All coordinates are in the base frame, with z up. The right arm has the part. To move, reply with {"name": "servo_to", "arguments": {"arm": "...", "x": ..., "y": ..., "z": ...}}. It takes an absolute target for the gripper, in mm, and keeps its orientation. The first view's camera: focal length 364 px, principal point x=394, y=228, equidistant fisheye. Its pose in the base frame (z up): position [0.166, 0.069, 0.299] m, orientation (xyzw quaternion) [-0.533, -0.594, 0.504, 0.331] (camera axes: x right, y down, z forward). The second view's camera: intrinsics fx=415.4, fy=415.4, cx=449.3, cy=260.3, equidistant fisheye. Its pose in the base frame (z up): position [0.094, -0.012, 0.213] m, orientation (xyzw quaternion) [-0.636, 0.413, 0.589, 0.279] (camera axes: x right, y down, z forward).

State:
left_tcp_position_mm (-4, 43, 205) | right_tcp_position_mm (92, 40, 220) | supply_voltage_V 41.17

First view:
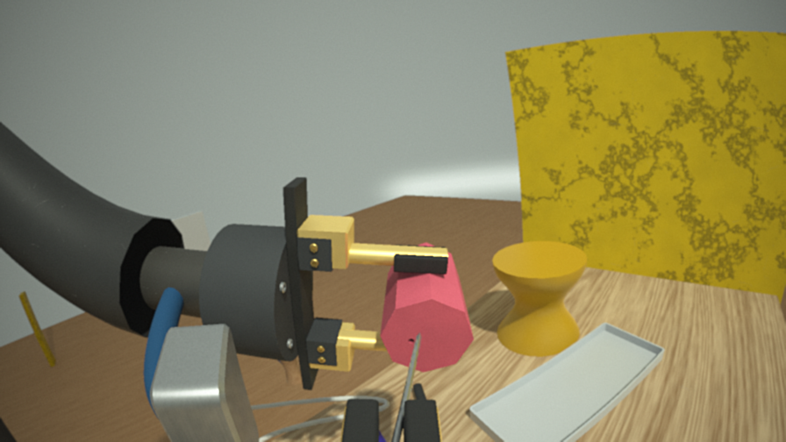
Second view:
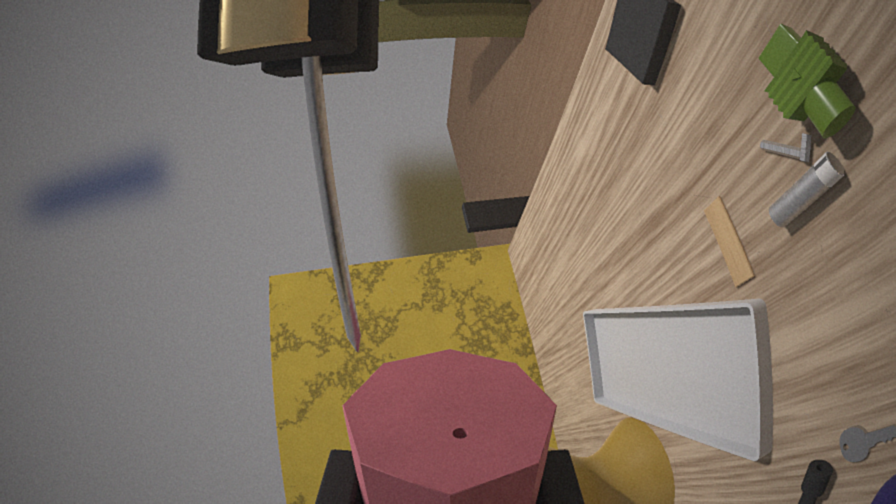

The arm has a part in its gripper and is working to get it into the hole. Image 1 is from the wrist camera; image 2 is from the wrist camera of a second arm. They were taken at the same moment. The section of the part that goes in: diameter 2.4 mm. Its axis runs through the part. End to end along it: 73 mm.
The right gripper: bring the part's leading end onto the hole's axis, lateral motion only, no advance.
{"name": "servo_to", "arguments": {"arm": "right", "x": 92, "y": 34, "z": 203}}
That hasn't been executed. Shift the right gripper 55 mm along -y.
{"name": "servo_to", "arguments": {"arm": "right", "x": 92, "y": -15, "z": 220}}
